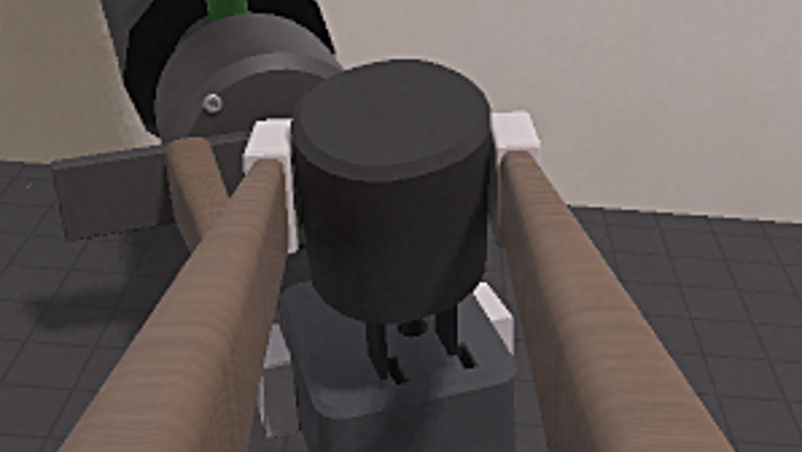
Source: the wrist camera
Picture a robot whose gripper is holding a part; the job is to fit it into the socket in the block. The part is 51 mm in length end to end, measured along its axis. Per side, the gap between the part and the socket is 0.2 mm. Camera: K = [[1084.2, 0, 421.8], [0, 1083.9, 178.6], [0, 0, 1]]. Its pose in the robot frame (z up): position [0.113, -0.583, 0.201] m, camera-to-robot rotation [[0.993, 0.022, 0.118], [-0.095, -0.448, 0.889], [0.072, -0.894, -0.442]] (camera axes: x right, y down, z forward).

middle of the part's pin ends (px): [401, 334]
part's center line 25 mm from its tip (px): [396, 234]
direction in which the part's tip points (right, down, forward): [0.02, 0.74, 0.67]
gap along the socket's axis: 4.2 mm
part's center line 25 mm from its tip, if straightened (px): [396, 213]
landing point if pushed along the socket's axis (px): [402, 353]
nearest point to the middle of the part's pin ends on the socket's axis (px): [420, 327]

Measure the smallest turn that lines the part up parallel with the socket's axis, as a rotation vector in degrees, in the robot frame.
[-13, 1, -1]

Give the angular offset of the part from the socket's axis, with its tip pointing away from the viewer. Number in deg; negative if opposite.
13

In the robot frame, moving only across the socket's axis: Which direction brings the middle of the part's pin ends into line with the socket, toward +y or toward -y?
+y

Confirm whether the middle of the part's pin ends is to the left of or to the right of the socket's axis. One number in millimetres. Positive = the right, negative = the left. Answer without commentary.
-3.5

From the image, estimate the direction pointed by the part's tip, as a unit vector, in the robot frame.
[0.11, 0.27, -0.96]
